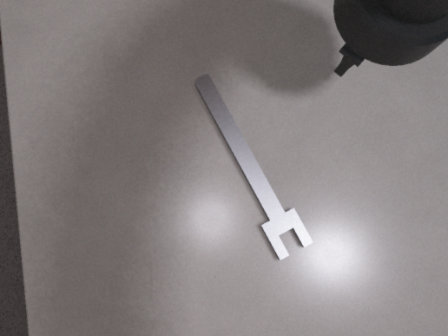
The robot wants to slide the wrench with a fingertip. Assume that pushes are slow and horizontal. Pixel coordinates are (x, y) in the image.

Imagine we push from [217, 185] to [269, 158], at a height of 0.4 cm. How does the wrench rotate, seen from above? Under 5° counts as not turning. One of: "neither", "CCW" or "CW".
CW
